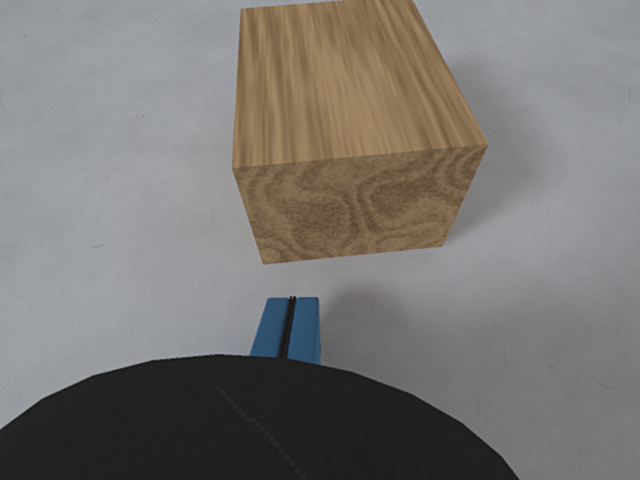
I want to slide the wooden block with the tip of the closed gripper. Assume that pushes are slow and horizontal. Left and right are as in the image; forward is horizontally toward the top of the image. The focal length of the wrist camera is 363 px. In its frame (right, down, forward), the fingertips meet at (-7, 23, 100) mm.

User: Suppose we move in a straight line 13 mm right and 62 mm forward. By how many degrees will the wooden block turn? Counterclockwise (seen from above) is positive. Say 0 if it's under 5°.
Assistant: 0
